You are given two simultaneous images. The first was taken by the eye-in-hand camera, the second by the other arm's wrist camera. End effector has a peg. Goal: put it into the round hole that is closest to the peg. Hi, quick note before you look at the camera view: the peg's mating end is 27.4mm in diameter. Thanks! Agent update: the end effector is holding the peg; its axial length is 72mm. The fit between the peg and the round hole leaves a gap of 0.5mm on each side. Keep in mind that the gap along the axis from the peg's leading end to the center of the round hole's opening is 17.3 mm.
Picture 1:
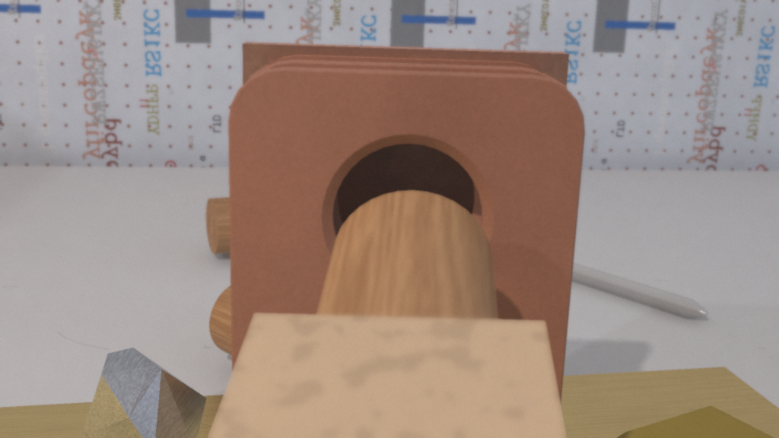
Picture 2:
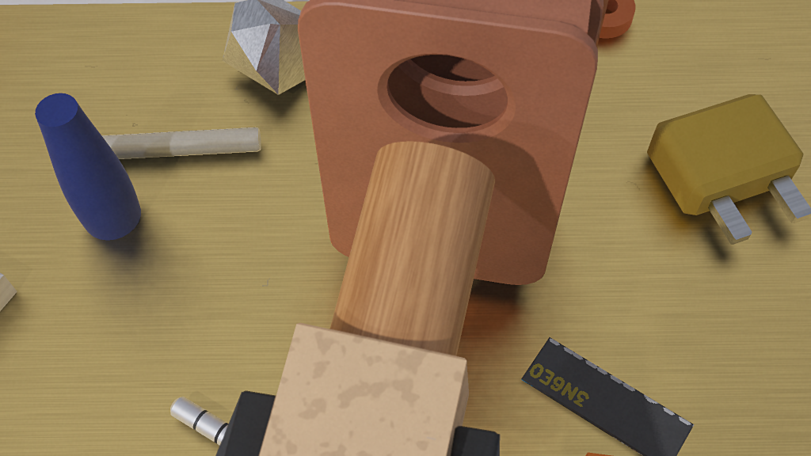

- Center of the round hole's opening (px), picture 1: x=407, y=219
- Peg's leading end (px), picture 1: x=412, y=263
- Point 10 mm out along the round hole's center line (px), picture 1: x=408, y=234
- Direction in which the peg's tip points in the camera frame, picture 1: [0.06, -0.43, 0.90]
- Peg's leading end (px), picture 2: x=435, y=169
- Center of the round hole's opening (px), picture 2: x=445, y=100
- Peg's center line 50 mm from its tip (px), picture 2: x=382, y=384
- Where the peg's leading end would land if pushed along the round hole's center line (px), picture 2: x=447, y=109
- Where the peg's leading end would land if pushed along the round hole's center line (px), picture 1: x=409, y=235
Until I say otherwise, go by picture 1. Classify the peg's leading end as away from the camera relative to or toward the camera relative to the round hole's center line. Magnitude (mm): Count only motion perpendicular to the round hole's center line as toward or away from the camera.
Away, 3.2 mm
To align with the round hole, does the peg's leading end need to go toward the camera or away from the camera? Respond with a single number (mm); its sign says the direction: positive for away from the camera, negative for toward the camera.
-3.2
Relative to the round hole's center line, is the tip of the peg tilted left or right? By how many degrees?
Right, 4°
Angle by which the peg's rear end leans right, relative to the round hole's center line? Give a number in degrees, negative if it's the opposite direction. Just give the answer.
-4
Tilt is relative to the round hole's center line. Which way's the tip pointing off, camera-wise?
Toward the camera.
